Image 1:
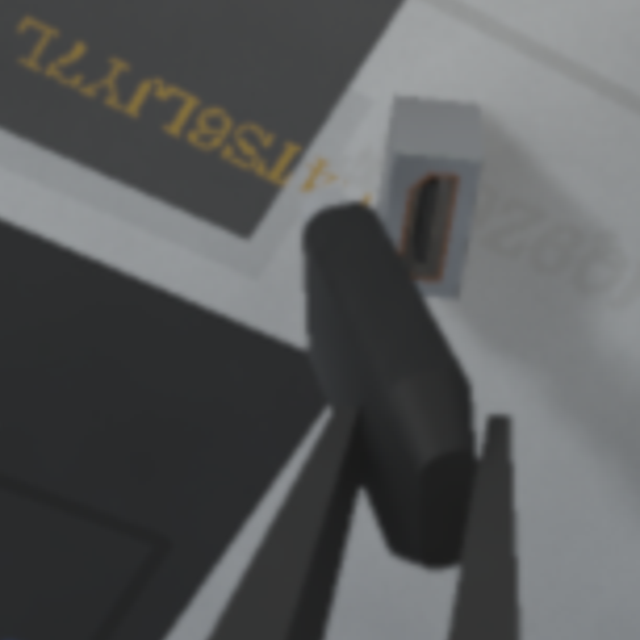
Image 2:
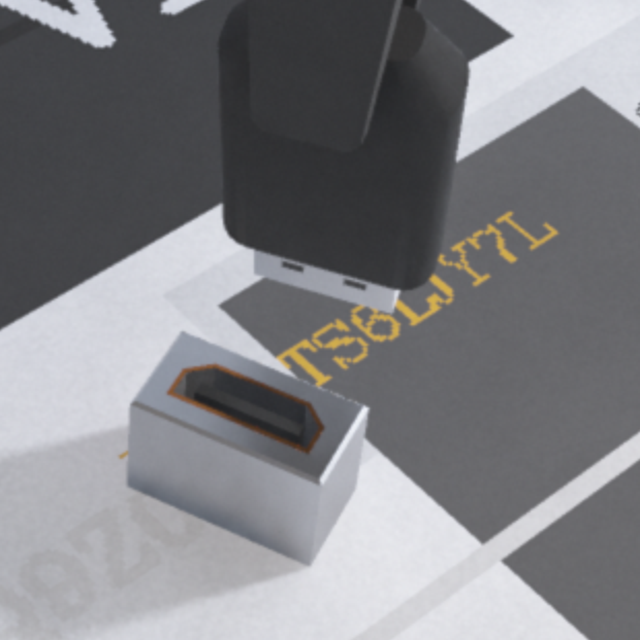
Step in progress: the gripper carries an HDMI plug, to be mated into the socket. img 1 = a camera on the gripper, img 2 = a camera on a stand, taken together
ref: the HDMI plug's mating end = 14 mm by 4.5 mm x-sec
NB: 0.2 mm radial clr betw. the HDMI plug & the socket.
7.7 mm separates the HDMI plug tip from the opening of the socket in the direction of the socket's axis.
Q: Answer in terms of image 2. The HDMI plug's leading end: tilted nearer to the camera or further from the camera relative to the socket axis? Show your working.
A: If it were straight, the HDMI plug would be seen about 43° from end-on
It's seen about 26° from end-on
Its rear end leans 43 - 26 = 17° nearer to the camera, so its leading end points further from the camera
=> Further
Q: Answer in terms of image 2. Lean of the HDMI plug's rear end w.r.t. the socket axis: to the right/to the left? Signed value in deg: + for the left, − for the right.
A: 2
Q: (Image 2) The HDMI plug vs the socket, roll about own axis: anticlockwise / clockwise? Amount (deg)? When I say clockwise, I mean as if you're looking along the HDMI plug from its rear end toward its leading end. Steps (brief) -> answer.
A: Across its leading end, its midline runs from (260, 255) to (398, 295)
Matched to the socket, that would run from (264, 246) to (394, 304)
So it's rolled about 9° anticlockwise
=> Anticlockwise, 9°
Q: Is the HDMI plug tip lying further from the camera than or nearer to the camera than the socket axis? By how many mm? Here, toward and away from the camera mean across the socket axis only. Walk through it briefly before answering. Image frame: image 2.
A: Image 2: leading end at (329, 275), socket at (249, 403)
Image 1: leading end at (321, 240), socket at (426, 227)
Let g be the gap along the axis, d the offset away from image 2's camera, and s the offset to the right in image 2
s ≈ 6.2 mm
In image 2 it looks 13.2 mm out along the axis: 0.64 g + 0.77 d - 0.02 s = 13.2
In image 1 it looks -11.9 mm across the axis (right is positive): -0.98 d - 0.19 s = -11.9
Solving: g = 7.7 mm, d = 10.9 mm
=> Further, 10.9 mm
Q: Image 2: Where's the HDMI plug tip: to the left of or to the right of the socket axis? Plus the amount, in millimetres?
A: Right, 6.2 mm
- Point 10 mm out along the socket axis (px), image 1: (428, 276)
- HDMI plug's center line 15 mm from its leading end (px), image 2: (333, 202)
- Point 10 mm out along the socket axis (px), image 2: (256, 335)
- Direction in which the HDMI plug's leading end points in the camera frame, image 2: [0.02, 0.46, 0.89]
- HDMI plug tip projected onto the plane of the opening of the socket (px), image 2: (322, 327)
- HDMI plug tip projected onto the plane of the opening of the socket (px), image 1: (325, 203)
